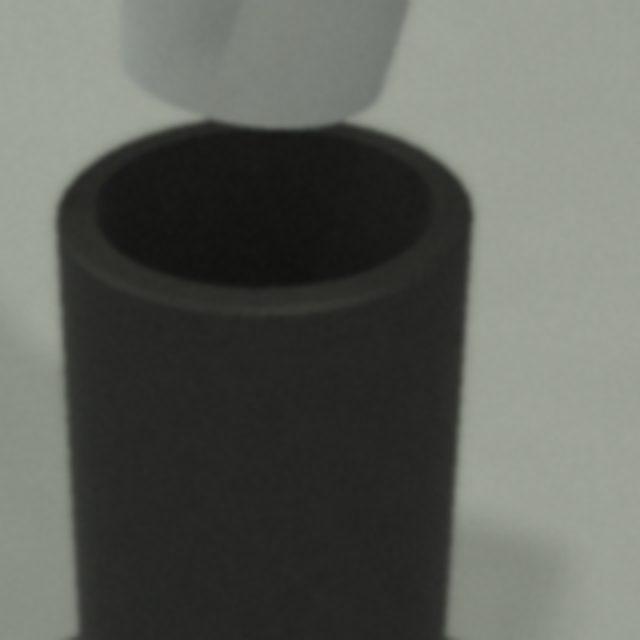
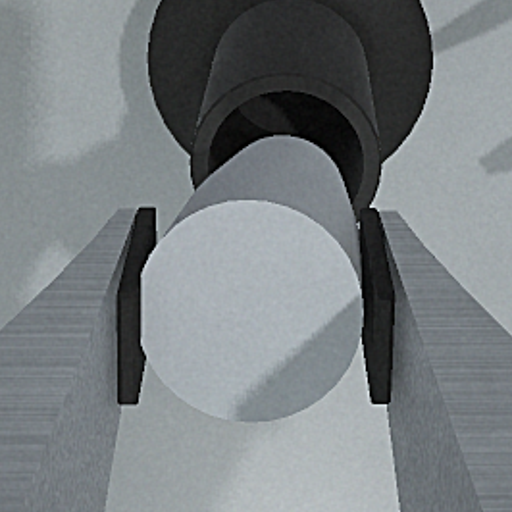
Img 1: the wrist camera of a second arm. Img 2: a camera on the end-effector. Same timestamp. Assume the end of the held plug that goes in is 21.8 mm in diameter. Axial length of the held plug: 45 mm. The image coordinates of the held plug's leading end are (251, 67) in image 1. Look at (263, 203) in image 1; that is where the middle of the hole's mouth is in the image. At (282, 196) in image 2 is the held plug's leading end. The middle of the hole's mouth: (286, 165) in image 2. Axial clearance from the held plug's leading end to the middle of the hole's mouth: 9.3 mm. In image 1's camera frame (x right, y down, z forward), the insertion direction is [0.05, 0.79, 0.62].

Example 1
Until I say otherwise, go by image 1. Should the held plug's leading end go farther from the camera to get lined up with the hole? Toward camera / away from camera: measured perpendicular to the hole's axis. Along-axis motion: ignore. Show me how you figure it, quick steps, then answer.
Image 1: tip at (251, 67), hole at (263, 203)
Image 2: tip at (282, 196), hole at (286, 165)
Let g be the gap along the axis, d the offset away from image 1's camera, and s the offset to the right in image 1
s ≈ -0.8 mm
In image 1 it looks 8.6 mm out along the axis: 0.89 g + 0.46 d = 8.6
In image 2 it looks -0.3 mm across the axis (right is positive): -0.91 d - 0.41 s = -0.3
Solving: g = 9.3 mm, d = 0.7 mm
=> No

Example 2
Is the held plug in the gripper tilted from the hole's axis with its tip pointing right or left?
Left
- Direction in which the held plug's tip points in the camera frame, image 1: [-0.09, 0.78, 0.62]
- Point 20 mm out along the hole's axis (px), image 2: (283, 221)
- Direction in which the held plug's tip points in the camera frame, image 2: [0.03, -0.09, 1.00]
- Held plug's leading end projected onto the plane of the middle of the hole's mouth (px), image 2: (283, 171)
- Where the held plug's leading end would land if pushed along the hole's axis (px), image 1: (250, 199)
